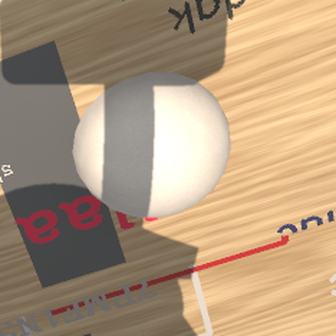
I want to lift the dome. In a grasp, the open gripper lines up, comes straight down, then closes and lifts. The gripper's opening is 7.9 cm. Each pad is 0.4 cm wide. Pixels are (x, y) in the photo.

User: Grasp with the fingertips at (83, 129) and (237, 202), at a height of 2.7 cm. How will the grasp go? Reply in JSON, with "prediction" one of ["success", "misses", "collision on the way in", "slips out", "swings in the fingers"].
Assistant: {"prediction": "slips out"}
